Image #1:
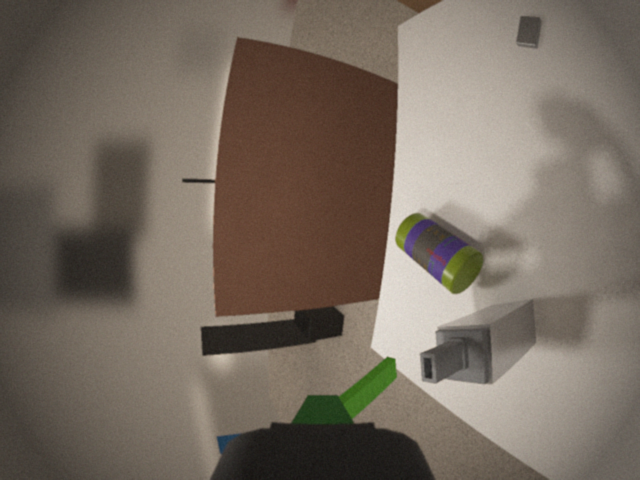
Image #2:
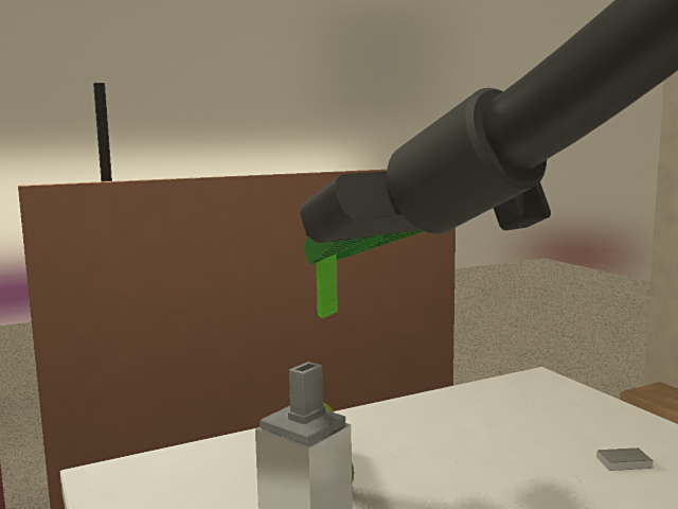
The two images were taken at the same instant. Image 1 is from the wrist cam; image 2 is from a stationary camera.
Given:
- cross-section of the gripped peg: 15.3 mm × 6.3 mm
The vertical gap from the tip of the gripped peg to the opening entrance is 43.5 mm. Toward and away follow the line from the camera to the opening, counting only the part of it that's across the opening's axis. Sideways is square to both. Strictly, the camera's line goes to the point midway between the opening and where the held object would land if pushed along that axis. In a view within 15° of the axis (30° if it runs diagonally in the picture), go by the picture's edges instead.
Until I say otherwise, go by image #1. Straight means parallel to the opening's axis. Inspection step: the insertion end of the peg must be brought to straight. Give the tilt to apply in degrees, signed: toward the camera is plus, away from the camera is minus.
6°

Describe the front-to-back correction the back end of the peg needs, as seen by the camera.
Leaning away from the camera

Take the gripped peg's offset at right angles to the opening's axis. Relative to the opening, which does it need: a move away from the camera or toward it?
away

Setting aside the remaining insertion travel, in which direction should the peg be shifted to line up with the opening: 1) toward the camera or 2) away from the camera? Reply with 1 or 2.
2

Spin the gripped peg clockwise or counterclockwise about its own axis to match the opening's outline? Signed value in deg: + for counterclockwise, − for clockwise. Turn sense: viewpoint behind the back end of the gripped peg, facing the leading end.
15

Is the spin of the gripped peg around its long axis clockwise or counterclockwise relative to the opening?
Clockwise

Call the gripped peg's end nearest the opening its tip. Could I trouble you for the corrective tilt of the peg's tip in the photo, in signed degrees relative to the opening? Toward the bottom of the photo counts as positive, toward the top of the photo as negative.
+19°

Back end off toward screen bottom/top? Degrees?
Toward screen bottom, 19°
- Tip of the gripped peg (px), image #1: (392, 366)
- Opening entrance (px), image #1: (427, 368)
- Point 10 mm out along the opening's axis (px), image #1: (419, 372)
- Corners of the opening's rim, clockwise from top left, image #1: (423, 357), (431, 358), (432, 379), (424, 377)
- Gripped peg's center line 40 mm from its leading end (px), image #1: (349, 404)
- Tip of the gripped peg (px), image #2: (327, 313)
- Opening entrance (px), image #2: (305, 367)
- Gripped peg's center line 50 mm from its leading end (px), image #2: (326, 261)
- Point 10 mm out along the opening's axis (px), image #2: (305, 355)
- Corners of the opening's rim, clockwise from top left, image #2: (294, 369), (308, 363), (316, 365), (302, 371)
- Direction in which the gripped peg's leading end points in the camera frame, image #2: [0.01, 0.86, 0.50]
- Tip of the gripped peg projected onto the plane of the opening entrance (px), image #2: (328, 364)
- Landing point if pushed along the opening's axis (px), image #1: (437, 349)
